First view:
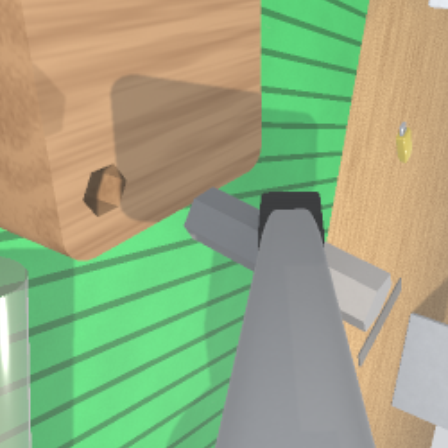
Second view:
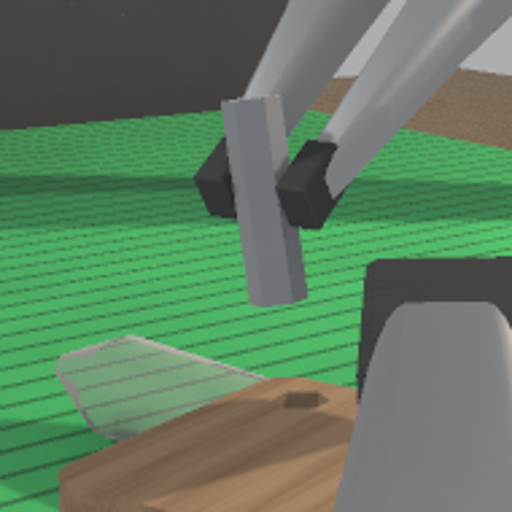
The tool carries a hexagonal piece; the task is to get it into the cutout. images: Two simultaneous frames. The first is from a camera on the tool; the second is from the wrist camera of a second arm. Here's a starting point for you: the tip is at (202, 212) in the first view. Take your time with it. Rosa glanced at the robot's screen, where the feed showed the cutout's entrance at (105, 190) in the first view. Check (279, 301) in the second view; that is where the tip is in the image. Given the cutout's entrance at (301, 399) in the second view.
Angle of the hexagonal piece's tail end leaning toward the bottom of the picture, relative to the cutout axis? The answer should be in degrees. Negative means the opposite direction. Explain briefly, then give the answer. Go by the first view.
Tip at (202, 212)
30 mm back along its center line: (324, 275)
If it were straight, that would be at (327, 252)
The difference has a component of 22.9 px toward the bottom of the picture
At about 5.3 px/mm, that's 22.9 / 5.3 = 4.3 mm
Its tail end leans asin(4.3 / 30) = 8° that way, so its tip points toward the top of the picture
Final answer: 8
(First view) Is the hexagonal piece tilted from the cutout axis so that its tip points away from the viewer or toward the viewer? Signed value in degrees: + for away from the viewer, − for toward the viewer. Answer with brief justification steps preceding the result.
If it were straight, the hexagonal piece would be seen about 54° from end-on
It's seen about 60° from end-on
Its tail end leans 60 - 54 = 6° away from the viewer, so its tip points toward the viewer
Final answer: -6
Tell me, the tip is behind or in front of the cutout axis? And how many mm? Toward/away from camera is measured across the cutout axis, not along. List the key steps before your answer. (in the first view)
The first view: tip at (202, 212), cutout at (105, 190)
The second view: tip at (279, 301), cutout at (301, 399)
Let g be the gap along the axis, d the offset away from the first view's camera, and s the offset downward in the first view
s ≈ -1.9 mm
In the first view it looks 19.9 mm out along the axis: 0.7 g + 0.71 d + 0.01 s = 19.9
In the second view it looks 20.1 mm out along the axis: 0.94 g - 0.11 d + 0.31 s = 20.1
Solving: g = 22.7 mm, d = 5.7 mm
Final answer: behind, 5.7 mm
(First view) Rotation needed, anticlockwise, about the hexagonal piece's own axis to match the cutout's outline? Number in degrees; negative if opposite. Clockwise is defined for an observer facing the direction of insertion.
-4
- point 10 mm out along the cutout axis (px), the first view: (138, 201)
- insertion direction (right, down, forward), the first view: [-0.87, -0.23, 0.44]
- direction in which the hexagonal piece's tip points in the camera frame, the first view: [-0.85, -0.38, 0.37]
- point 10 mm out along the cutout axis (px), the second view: (301, 354)
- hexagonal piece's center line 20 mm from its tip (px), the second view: (265, 204)
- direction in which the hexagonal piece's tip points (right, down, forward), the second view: [0.11, 0.98, 0.17]
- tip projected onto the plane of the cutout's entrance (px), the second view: (279, 405)
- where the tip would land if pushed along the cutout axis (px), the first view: (125, 188)
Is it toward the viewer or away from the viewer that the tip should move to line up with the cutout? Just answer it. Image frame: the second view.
away
